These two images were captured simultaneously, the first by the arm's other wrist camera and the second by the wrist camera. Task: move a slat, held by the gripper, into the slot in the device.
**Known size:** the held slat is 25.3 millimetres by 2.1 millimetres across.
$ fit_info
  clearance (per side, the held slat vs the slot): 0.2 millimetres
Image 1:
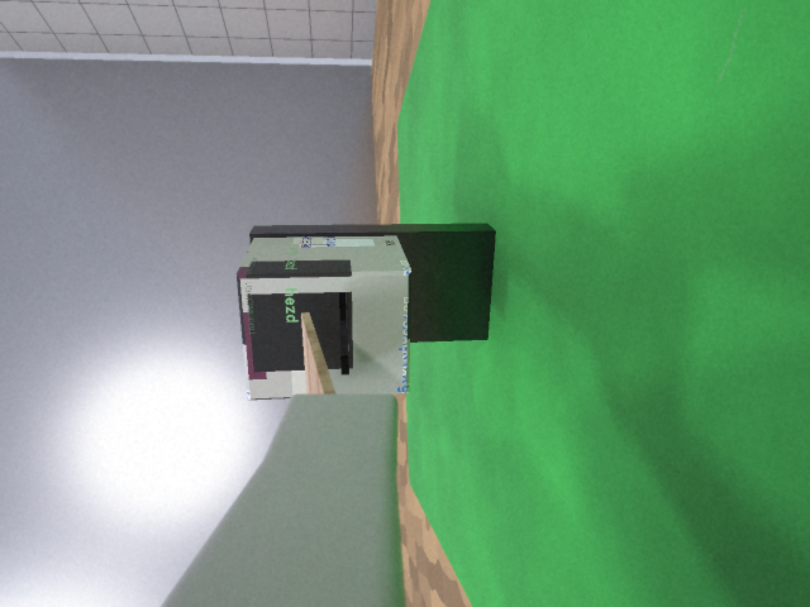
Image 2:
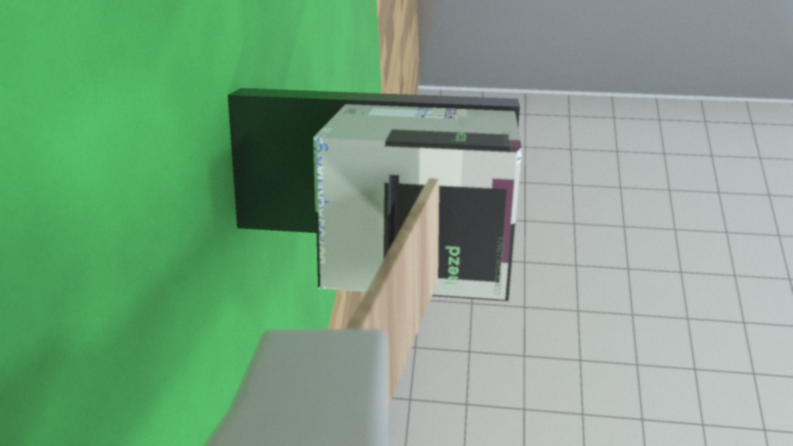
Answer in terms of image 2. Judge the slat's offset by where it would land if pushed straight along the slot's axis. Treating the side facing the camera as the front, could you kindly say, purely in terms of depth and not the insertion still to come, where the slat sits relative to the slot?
In front of it
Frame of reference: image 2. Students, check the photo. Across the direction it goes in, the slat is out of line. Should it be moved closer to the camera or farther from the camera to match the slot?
Farther
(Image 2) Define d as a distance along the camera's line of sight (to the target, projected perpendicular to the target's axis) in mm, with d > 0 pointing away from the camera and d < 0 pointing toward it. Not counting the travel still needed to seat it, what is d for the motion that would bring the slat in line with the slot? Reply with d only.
4.9
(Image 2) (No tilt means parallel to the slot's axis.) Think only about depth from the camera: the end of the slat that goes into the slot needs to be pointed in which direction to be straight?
Away from the camera
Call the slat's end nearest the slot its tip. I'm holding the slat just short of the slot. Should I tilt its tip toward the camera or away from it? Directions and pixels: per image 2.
Away from the camera.
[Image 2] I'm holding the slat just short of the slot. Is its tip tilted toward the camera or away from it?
Toward the camera.
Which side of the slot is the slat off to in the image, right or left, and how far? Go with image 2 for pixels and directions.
Right, 9.2 mm
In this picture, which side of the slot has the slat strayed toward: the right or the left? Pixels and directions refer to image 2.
It has strayed toward the right.
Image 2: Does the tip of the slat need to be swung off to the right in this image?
No.
